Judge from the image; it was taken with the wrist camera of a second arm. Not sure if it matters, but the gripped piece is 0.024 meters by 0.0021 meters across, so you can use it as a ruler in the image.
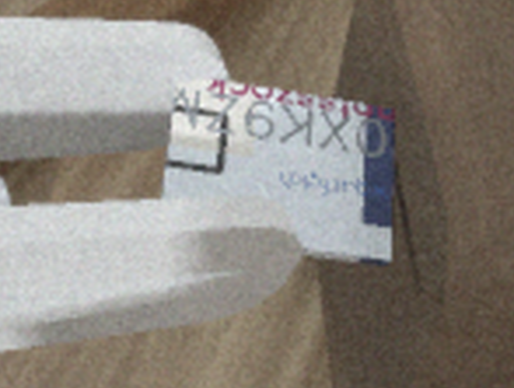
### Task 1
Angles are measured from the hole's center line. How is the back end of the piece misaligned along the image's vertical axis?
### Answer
Tilted up
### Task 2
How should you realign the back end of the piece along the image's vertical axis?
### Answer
Tilt it down
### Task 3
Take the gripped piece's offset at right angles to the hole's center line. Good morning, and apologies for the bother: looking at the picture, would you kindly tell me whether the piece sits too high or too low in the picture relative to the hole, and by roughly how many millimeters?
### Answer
Too high, by 6 mm
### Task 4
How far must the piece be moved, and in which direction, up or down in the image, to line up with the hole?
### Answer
6 mm down
